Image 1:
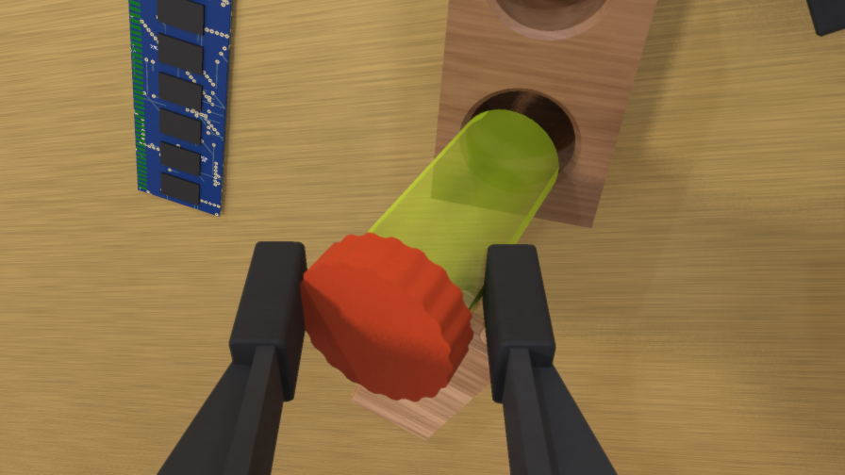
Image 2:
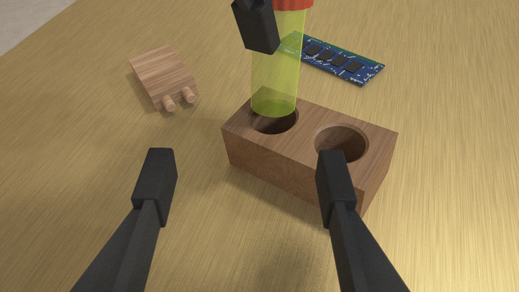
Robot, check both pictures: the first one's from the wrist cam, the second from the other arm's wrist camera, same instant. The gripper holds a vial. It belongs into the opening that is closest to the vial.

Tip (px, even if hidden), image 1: [509, 156]
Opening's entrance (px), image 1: [519, 143]
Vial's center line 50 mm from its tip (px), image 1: [418, 273]
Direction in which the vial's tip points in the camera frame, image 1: [0.45, -0.56, 0.70]
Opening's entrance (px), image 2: [273, 116]
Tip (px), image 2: [272, 107]
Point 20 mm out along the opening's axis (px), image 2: [270, 90]
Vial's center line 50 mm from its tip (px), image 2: [278, 22]
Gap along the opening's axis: 0.53 cm
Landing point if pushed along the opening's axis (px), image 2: [273, 113]
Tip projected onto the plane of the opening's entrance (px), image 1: [511, 145]
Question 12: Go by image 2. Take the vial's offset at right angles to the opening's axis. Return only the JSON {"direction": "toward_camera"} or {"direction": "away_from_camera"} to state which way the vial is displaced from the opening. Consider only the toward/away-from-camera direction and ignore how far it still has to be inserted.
{"direction": "away_from_camera"}
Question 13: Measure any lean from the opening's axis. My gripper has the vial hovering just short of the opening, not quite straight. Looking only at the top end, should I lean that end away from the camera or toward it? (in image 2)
Toward the camera.
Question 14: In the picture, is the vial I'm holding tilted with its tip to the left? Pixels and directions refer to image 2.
Yes
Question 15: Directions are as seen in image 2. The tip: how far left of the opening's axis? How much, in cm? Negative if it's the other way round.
-0.04
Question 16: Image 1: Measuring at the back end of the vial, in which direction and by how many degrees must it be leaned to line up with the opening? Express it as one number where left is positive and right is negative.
-15°
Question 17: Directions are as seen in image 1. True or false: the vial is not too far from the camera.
False
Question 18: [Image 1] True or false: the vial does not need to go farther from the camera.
True
